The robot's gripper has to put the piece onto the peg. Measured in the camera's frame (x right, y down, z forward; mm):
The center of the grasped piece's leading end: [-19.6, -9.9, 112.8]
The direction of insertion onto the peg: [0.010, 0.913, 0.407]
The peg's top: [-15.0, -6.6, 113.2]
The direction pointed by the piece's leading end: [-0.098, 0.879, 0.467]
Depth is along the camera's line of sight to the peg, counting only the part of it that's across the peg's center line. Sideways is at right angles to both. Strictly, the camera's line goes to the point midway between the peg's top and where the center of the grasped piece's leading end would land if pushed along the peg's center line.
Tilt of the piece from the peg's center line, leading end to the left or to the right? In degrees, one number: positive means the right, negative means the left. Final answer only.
-5.5

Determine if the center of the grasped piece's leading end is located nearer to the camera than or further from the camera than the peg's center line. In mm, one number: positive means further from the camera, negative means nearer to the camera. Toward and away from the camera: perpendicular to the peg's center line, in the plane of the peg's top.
+1.7

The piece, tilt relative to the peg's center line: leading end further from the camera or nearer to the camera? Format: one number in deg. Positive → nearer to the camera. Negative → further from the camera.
-4.9

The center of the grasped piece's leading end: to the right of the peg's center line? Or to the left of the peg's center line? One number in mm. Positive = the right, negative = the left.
-4.4
